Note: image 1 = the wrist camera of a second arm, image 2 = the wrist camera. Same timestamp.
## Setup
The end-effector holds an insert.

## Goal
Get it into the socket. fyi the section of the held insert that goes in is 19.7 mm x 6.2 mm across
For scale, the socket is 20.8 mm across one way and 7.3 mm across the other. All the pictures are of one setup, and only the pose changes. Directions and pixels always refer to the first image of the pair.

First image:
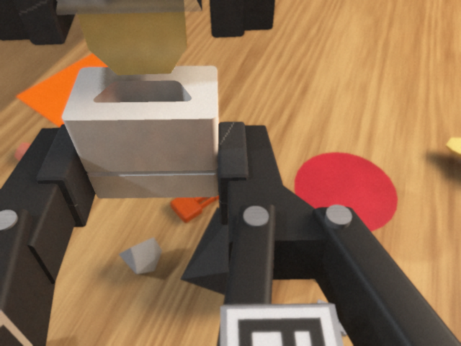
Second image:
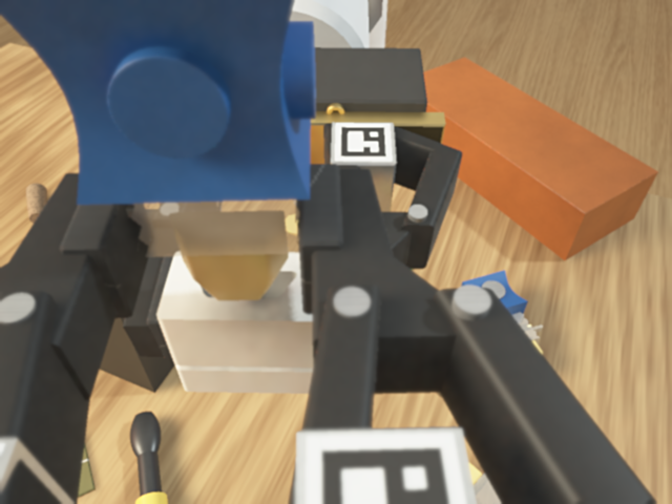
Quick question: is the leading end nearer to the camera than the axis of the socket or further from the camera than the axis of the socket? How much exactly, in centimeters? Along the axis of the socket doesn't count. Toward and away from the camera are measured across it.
0.4 cm further
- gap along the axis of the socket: 0.2 cm

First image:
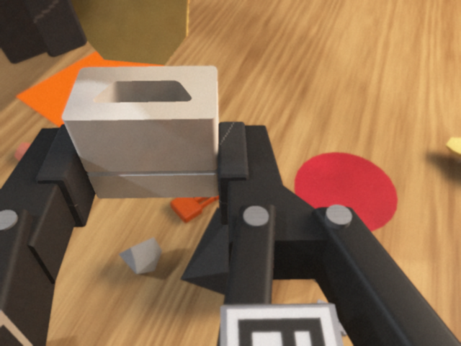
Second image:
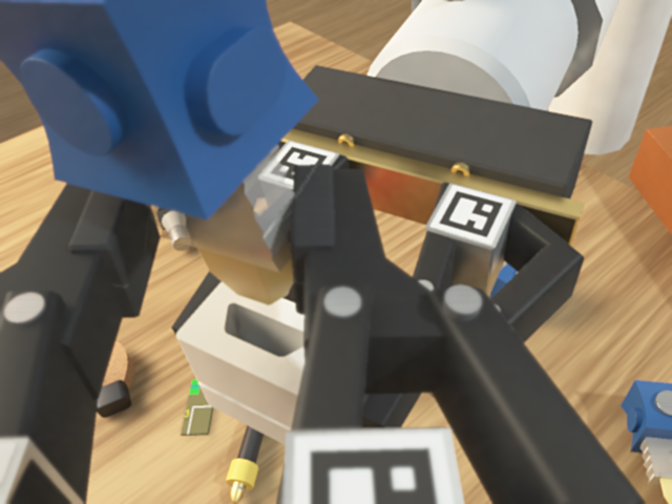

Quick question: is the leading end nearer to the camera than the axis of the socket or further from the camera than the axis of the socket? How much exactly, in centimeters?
0.2 cm nearer
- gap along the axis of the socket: 1.0 cm

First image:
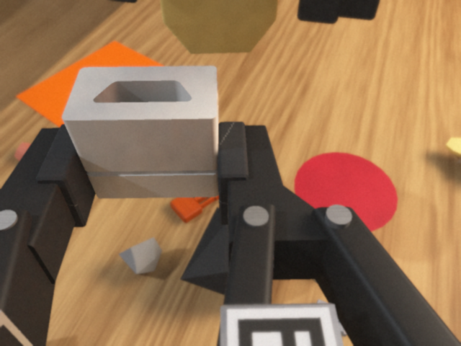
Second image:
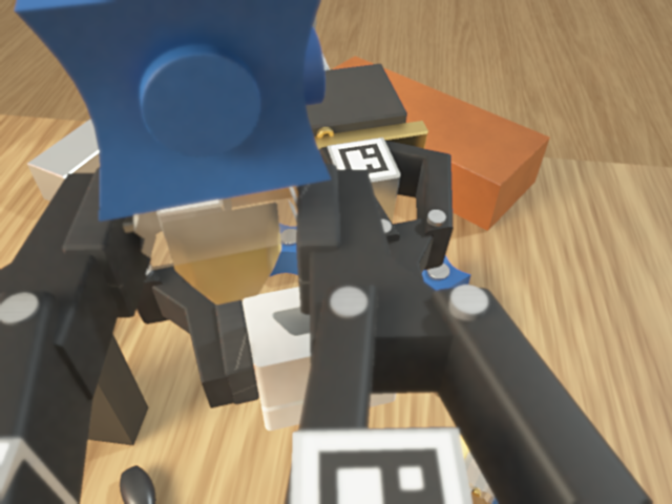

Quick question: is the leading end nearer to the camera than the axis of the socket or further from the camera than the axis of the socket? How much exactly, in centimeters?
0.3 cm nearer
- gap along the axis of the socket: 1.1 cm
